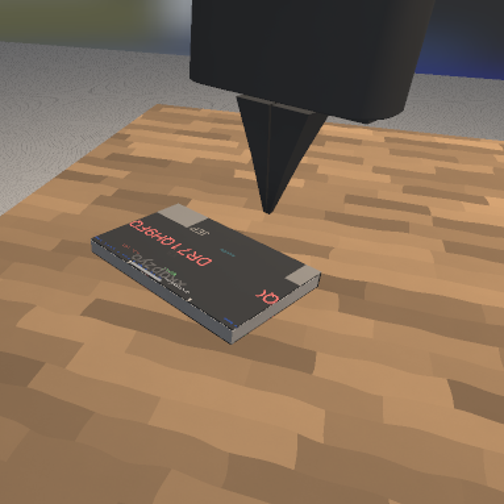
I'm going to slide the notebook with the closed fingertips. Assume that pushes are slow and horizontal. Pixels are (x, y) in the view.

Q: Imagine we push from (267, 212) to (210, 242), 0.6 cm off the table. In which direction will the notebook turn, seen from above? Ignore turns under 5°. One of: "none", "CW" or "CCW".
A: CCW
